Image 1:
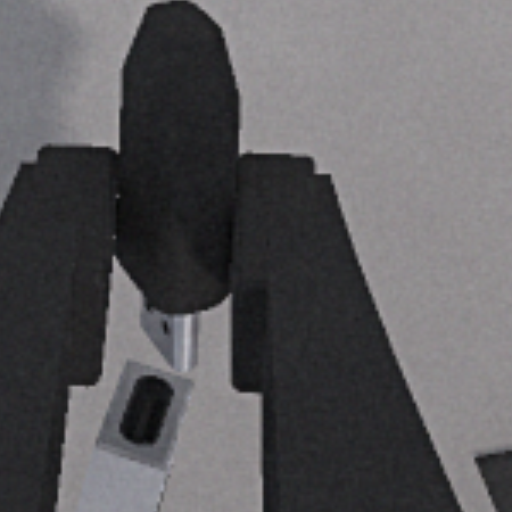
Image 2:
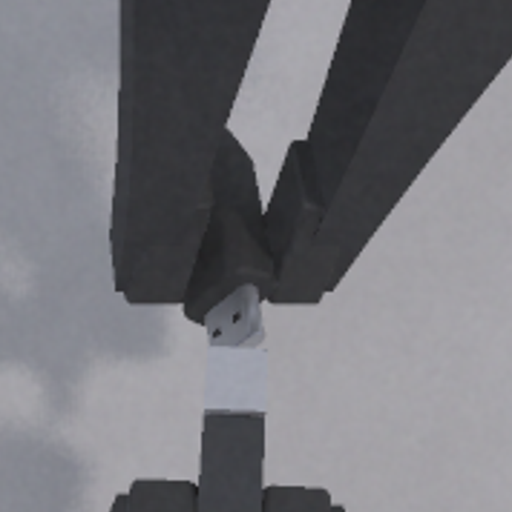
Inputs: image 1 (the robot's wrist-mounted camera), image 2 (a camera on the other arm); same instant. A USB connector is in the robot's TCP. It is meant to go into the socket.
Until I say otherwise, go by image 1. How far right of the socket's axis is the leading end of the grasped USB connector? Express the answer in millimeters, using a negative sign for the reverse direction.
0

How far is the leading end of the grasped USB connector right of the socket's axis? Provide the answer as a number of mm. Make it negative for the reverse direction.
0

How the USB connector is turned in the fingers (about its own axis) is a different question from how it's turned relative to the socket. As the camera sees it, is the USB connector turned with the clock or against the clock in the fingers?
against

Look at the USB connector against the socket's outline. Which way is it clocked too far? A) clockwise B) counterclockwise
B

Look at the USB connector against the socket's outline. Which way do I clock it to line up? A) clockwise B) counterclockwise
A

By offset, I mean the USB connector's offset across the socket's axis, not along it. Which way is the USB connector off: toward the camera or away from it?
Away from the camera, 3 mm.

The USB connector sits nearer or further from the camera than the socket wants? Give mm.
Further, 3 mm.

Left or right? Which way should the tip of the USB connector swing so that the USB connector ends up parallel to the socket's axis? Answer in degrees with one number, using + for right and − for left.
-11

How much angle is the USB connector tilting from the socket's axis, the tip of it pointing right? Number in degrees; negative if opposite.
11
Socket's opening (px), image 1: (146, 409)
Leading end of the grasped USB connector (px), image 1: (168, 345)
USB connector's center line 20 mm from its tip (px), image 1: (177, 143)
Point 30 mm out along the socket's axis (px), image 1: (227, 114)
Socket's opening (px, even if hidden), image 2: (236, 375)
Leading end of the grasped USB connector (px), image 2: (239, 352)
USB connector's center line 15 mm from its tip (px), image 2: (221, 246)
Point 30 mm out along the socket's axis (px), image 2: (247, 168)
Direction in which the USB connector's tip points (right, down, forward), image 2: [0.15, 0.71, -0.69]
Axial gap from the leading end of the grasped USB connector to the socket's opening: 5 mm
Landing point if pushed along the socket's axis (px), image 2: (237, 389)
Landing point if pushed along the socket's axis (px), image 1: (155, 390)
